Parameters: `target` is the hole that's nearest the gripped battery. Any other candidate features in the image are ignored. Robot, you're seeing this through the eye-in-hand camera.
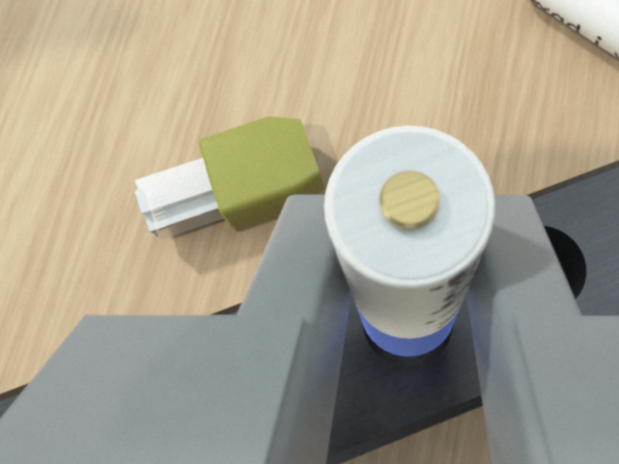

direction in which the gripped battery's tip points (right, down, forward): [0.01, 0.28, 0.96]
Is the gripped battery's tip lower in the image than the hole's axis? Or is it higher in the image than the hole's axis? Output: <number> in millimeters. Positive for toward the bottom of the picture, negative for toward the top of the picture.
0.0
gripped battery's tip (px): (408, 308)
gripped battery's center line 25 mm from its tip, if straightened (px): (408, 270)
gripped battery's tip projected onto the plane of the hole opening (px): (408, 320)
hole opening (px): (408, 320)
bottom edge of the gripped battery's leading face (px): (408, 356)
